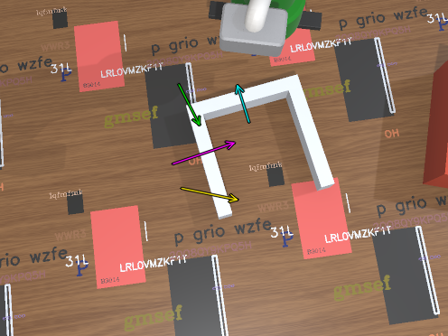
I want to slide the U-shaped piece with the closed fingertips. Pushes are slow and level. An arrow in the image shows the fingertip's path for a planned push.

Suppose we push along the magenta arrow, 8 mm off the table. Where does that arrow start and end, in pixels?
From [172, 163] to [234, 142]

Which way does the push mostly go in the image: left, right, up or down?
right

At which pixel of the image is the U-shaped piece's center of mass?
[254, 133]

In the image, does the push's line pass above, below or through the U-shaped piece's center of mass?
Through it

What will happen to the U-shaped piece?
It slides along with almost no turn.
